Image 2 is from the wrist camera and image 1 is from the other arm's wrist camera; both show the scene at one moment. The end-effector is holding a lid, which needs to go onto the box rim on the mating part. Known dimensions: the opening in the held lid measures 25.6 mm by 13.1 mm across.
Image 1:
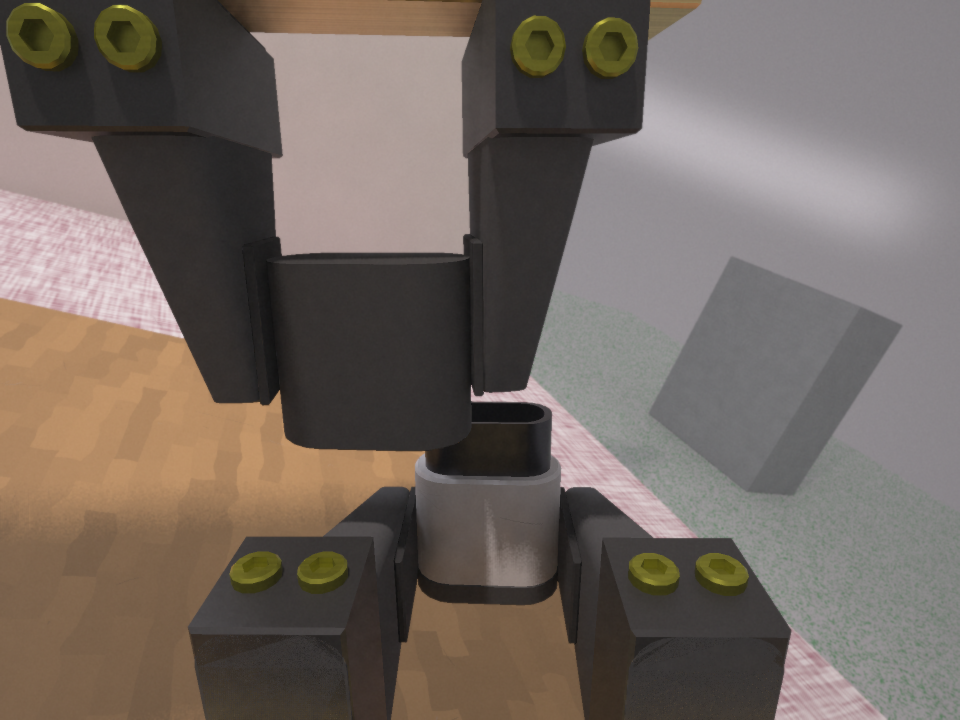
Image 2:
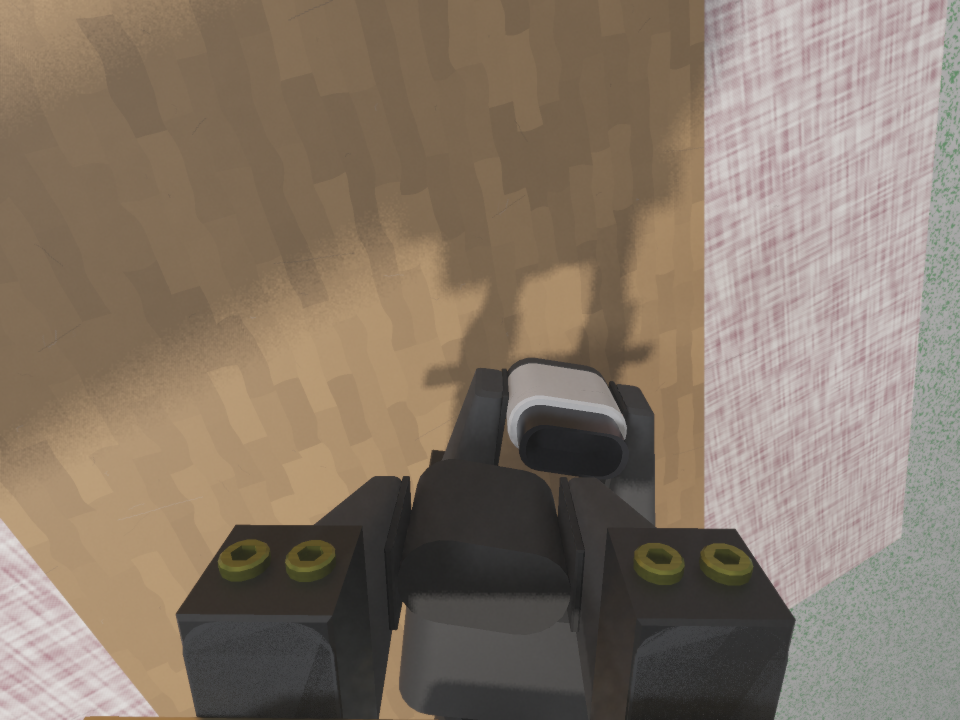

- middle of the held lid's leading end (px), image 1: [379, 428]
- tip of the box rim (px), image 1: [487, 411]
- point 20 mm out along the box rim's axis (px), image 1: [488, 305]
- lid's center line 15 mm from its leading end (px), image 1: [374, 339]
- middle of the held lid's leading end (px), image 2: [484, 499]
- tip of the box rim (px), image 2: [574, 452]
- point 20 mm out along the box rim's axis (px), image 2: [589, 506]
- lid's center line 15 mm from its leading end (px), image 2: [484, 542]
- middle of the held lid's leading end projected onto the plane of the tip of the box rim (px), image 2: [484, 494]
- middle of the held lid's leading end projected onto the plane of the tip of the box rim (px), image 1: [379, 439]

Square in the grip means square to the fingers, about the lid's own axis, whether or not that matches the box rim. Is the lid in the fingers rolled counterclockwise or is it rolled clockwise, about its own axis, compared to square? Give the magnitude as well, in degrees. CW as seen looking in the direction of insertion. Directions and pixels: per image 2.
clockwise, 11°

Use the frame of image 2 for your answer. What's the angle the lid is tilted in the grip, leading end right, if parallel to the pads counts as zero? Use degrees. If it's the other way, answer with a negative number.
0

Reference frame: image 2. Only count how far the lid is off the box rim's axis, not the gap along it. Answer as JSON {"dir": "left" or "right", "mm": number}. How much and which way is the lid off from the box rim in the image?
{"dir": "left", "mm": 20.6}

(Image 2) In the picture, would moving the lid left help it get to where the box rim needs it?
No

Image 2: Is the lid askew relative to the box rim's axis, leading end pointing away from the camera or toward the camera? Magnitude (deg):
0°

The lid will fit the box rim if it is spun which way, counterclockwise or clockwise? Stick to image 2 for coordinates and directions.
counterclockwise

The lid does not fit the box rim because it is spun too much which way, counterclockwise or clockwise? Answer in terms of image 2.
clockwise

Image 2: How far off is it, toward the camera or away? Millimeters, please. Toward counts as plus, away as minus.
-7.5 mm

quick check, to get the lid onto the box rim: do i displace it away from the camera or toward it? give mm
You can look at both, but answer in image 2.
toward the camera, 7.5 mm

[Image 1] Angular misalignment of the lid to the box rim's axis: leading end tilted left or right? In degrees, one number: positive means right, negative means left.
0
